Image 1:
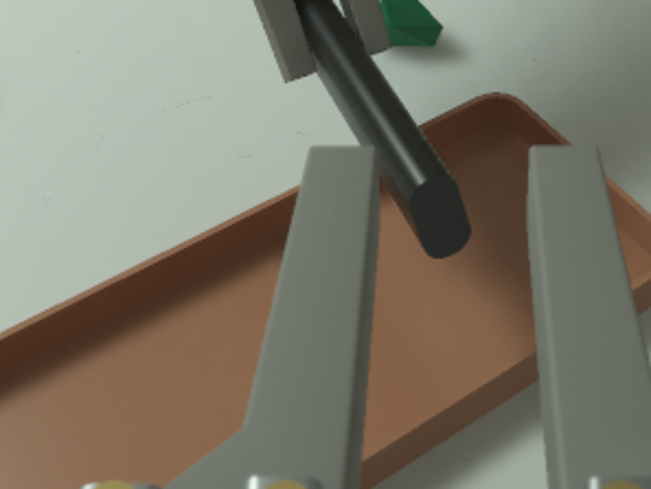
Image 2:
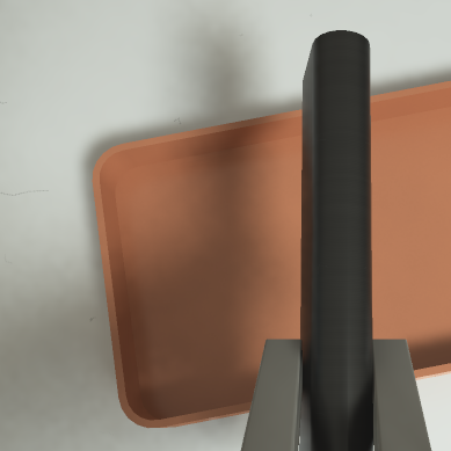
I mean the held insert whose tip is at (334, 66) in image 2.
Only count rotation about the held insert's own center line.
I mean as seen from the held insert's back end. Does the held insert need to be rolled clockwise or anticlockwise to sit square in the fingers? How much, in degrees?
anticlockwise, 10 degrees
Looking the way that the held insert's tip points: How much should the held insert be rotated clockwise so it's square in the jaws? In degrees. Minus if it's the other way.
-10
